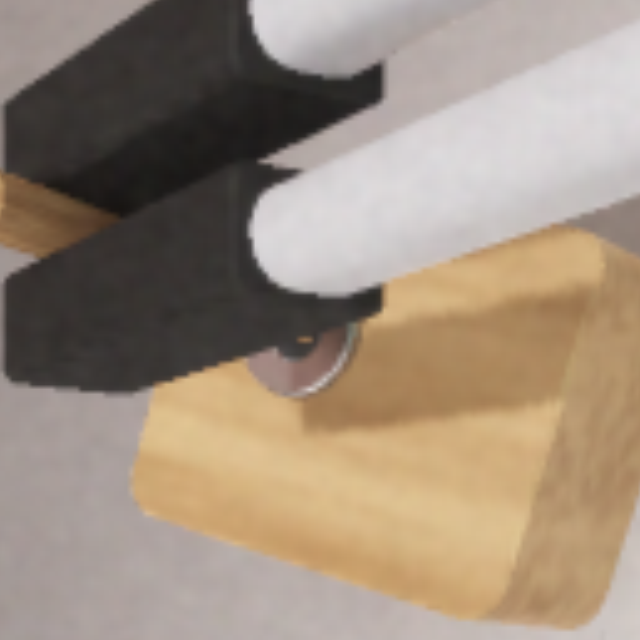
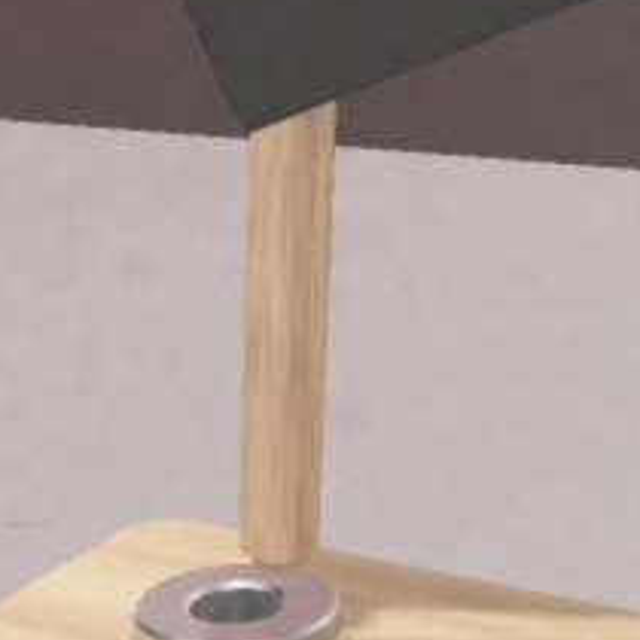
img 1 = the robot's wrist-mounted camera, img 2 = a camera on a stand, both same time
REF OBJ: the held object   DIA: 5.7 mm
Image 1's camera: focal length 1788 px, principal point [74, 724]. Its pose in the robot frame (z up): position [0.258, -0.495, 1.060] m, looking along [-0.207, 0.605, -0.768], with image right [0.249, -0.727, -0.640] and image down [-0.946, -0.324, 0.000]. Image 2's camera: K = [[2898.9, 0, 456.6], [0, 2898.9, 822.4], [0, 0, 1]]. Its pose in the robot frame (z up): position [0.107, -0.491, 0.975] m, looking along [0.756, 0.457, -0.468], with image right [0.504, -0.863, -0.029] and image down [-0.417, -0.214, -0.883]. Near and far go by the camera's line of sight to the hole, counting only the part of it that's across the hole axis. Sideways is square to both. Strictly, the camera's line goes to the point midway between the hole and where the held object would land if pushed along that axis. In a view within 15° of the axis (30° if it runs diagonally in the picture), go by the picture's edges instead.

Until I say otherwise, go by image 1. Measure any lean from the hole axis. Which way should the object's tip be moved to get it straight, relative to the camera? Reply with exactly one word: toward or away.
toward
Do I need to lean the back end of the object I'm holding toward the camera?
No.
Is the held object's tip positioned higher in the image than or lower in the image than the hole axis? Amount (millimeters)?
higher, 1.2 mm
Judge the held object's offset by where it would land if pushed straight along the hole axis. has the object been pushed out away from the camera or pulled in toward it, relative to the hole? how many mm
pulled in toward the camera, 3.2 mm
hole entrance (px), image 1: [294, 327]
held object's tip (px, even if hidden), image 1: [302, 318]
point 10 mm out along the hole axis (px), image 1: [243, 311]
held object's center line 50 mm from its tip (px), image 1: [34, 220]
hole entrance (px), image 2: [235, 602]
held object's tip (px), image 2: [278, 557]
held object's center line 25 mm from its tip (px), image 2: [289, 220]
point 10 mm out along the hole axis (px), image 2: [226, 472]
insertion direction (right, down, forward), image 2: [0.03, 0.88, 0.47]
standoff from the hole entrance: 3.7 mm
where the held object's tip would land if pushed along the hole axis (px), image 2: [281, 605]
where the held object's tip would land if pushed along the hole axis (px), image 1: [321, 324]
